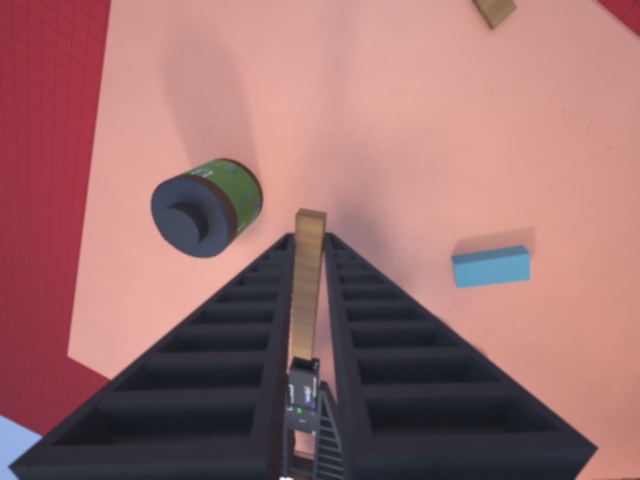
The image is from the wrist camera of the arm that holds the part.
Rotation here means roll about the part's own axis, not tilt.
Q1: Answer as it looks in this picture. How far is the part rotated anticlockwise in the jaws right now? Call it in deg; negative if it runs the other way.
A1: -15
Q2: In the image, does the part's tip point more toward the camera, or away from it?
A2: Away
